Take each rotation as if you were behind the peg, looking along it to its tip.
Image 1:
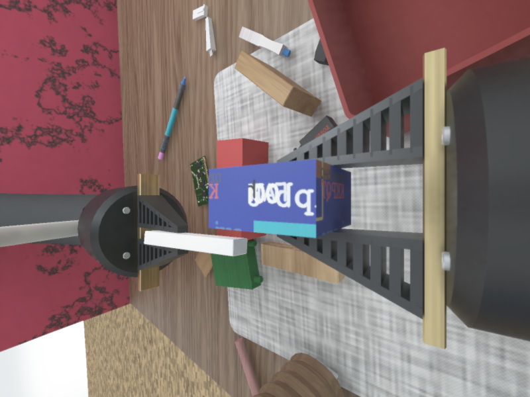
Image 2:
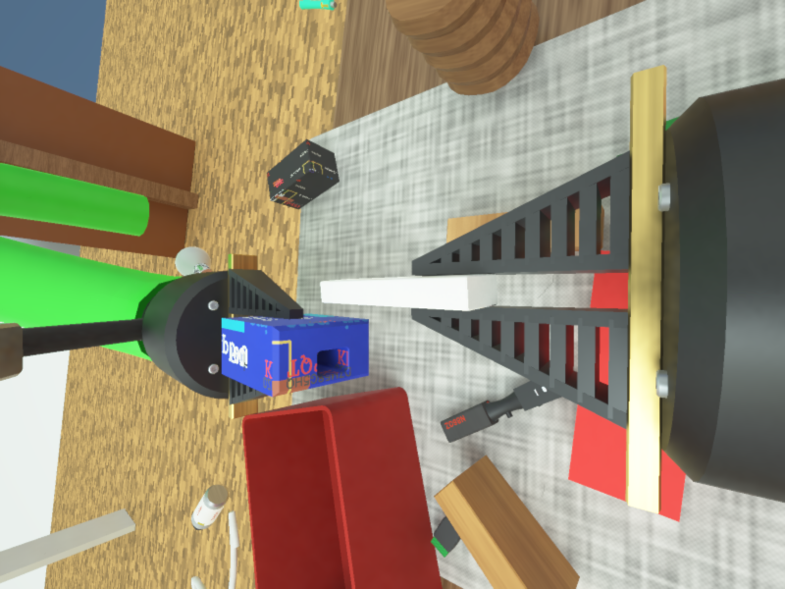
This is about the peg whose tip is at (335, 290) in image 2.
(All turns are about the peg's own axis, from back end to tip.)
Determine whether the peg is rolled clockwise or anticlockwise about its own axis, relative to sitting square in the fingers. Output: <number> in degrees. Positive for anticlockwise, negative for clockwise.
5
